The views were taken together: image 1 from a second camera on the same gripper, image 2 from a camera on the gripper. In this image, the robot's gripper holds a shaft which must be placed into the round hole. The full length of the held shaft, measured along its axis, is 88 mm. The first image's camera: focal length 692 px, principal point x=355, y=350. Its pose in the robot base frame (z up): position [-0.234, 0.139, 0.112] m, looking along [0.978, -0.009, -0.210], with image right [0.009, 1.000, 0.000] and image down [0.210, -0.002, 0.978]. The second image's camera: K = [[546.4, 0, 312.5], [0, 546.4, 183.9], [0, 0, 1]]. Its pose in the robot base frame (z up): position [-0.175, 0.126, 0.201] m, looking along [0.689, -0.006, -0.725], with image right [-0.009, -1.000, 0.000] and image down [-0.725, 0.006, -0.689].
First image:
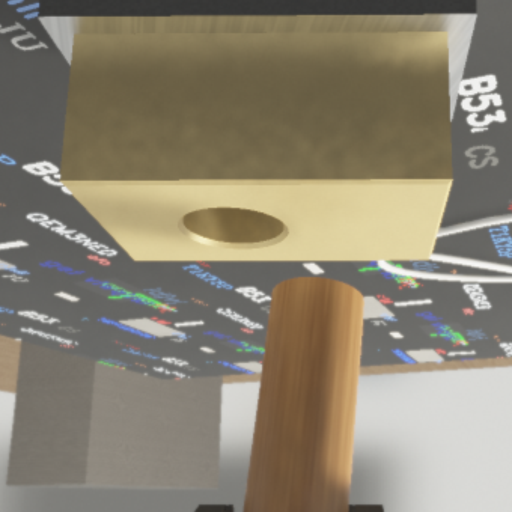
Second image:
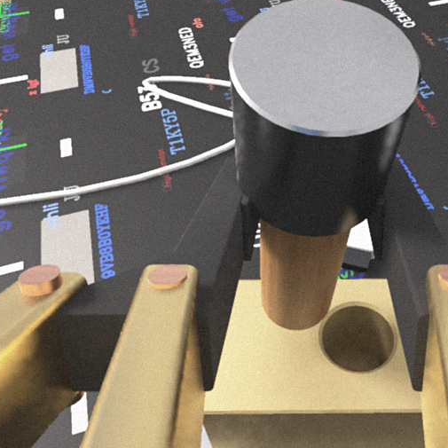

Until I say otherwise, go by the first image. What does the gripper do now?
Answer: Tilt the shaft's tail end 5.4° to the right and 9.5° further from the camera, pivoting on its tip. Move the shaft 18 mm to the left and 3 mm nearer to the camera. Then slide it straight in.
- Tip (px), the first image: x=318, y=299
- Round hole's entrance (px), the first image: x=233, y=229
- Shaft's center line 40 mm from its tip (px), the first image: x=298, y=487
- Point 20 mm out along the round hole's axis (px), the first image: x=230, y=322
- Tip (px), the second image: x=296, y=295
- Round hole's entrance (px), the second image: x=358, y=335
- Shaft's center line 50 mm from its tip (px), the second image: x=308, y=200
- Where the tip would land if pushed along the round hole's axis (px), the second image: x=297, y=320
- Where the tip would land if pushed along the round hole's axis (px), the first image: x=318, y=238
